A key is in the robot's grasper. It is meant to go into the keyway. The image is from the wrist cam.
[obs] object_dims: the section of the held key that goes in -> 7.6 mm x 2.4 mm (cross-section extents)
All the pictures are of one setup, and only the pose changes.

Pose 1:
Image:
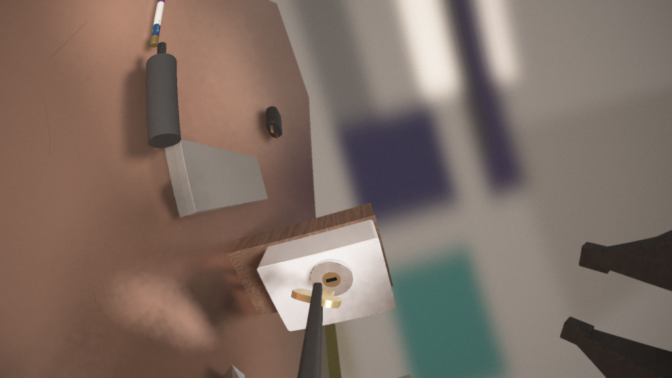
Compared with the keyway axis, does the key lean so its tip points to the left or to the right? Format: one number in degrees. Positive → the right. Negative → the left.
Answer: 8
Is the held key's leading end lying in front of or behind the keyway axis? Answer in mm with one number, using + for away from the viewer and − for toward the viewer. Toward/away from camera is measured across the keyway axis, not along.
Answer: -2
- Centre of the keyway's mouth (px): (331, 279)

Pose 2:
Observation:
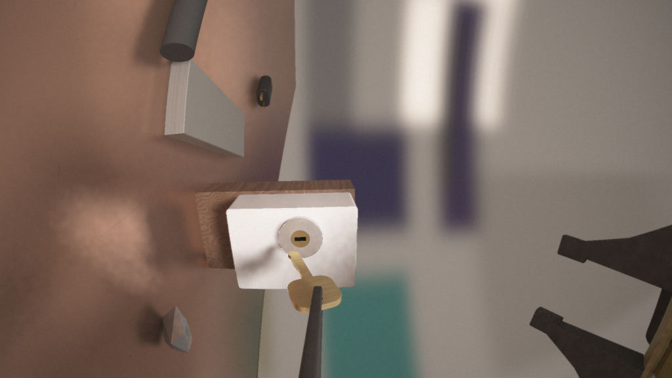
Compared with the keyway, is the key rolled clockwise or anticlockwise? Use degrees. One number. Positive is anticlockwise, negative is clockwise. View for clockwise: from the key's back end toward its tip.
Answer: 0
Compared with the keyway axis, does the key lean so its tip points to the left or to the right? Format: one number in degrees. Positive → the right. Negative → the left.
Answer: -18
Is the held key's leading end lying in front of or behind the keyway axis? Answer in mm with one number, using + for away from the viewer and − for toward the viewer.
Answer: 1
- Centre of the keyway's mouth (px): (300, 239)

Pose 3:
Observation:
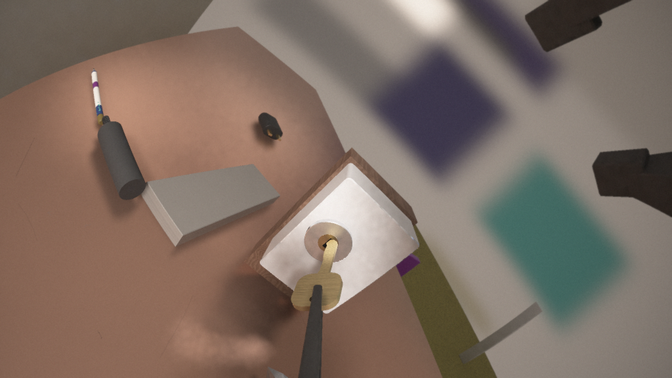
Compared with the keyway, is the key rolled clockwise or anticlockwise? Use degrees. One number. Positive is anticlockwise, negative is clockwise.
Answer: -33
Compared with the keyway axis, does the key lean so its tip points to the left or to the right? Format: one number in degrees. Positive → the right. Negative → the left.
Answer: 4
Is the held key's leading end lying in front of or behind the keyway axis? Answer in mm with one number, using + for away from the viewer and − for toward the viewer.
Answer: -3
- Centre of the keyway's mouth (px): (328, 243)

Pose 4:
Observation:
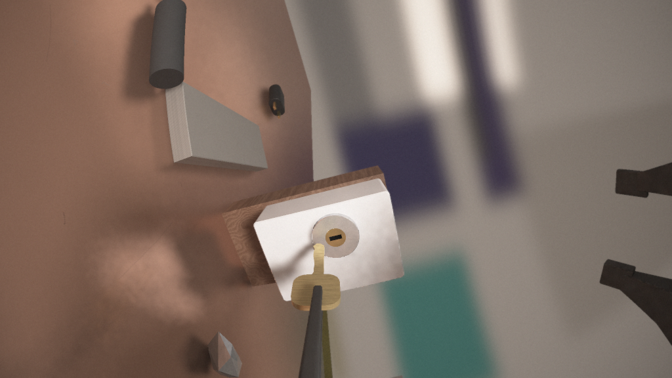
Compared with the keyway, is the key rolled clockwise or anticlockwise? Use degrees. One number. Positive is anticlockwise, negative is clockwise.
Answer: -13
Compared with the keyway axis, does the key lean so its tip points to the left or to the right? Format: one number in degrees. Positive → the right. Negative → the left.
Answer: -2
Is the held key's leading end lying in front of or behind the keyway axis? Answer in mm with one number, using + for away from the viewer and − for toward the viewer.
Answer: 3
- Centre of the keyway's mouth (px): (335, 237)

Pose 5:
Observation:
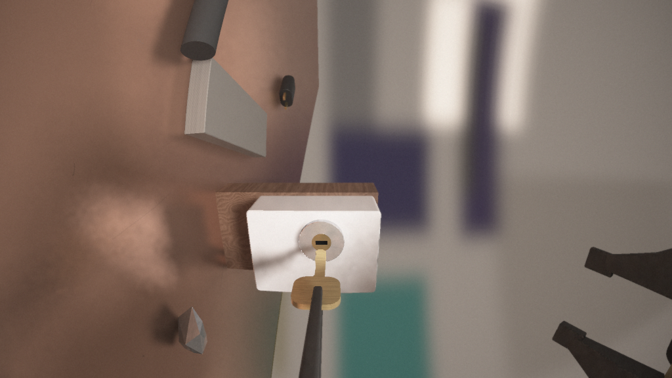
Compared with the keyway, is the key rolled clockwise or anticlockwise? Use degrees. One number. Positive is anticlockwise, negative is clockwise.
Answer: 0
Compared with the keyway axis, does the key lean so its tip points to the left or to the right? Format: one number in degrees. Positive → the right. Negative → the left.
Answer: 0
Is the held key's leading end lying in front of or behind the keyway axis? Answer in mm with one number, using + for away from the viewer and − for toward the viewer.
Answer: 0
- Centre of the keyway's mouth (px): (321, 242)

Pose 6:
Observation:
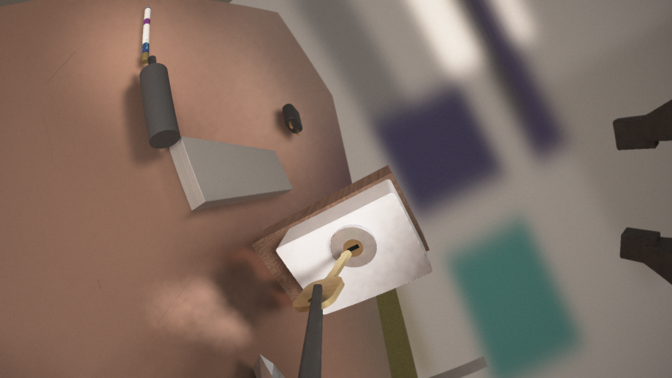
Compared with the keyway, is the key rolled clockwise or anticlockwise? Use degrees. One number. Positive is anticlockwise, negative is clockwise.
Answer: -3
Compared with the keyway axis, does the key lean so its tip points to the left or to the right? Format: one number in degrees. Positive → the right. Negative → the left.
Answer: 15
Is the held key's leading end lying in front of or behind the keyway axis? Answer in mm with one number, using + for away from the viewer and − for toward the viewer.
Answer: -1
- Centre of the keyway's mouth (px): (353, 248)

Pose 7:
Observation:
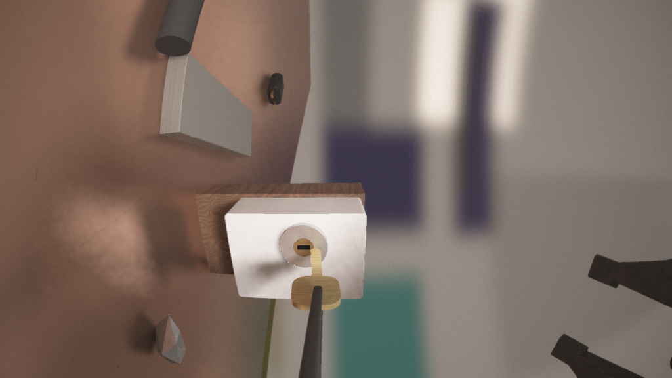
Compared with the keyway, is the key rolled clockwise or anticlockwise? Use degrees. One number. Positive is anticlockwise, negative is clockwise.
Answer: -1
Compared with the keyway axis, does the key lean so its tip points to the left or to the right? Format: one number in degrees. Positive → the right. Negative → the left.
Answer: -3
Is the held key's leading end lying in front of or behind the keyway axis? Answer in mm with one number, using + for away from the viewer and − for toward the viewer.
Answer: 1
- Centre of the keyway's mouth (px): (303, 247)

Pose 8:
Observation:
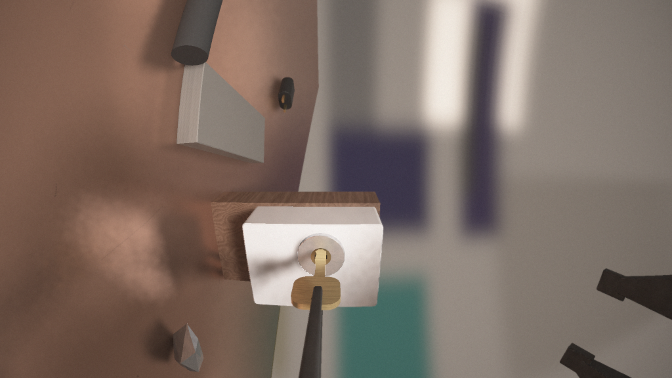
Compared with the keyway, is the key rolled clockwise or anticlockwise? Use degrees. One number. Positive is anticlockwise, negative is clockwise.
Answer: 0
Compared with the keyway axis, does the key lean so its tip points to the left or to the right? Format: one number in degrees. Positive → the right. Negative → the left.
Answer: 0
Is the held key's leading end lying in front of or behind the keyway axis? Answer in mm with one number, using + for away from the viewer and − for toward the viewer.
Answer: -5
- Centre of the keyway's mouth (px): (320, 257)
